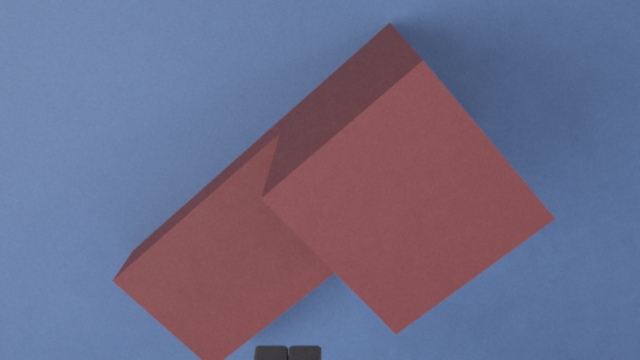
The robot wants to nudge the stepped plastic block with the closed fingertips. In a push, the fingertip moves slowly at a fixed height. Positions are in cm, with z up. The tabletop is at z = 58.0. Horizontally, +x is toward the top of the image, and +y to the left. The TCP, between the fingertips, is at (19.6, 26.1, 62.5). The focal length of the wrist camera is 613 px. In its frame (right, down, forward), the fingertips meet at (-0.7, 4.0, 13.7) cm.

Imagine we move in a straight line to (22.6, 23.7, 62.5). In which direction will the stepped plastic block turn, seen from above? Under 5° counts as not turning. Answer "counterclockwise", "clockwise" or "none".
counterclockwise

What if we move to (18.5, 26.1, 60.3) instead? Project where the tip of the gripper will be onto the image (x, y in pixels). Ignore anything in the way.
(296, 343)
